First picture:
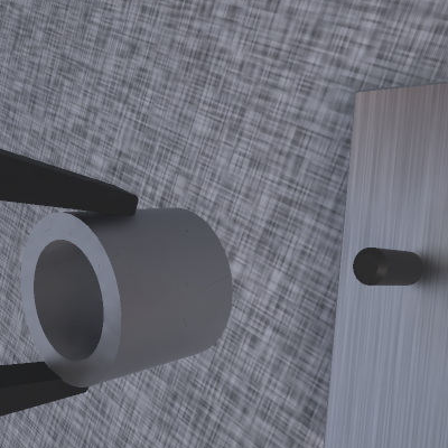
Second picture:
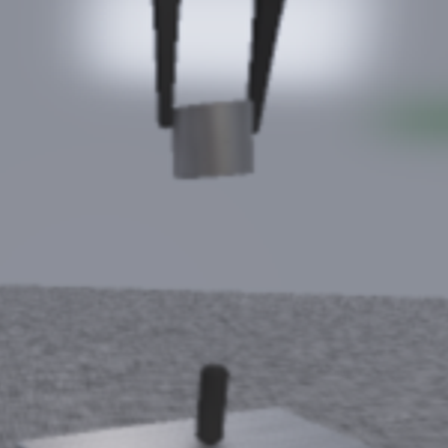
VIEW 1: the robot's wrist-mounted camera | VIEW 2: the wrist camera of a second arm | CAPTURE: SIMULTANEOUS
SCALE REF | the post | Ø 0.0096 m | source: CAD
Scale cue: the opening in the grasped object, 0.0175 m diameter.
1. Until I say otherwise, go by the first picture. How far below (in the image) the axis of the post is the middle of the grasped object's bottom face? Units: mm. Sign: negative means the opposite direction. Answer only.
4
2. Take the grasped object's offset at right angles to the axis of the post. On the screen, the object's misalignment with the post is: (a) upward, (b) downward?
(b) downward
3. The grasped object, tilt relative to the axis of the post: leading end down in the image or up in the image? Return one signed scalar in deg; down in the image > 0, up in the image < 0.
-8
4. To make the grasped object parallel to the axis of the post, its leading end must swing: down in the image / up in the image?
Down
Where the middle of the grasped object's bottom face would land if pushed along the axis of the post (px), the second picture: (197, 364)
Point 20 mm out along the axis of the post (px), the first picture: (325, 263)
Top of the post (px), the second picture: (215, 365)
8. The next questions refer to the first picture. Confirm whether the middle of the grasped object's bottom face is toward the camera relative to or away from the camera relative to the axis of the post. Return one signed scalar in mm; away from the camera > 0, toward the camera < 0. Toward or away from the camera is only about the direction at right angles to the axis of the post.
4
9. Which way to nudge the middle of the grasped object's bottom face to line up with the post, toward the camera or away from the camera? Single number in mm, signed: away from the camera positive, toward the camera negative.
-4
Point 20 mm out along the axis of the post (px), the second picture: (220, 306)
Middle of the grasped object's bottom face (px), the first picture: (179, 282)
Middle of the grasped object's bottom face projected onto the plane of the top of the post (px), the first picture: (352, 282)
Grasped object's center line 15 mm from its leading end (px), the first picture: (104, 294)
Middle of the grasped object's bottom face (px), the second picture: (213, 175)
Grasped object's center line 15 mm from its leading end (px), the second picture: (211, 126)
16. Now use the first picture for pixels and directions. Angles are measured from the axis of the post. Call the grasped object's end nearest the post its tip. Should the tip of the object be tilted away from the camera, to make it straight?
Yes
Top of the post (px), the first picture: (366, 266)
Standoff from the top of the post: 61 mm
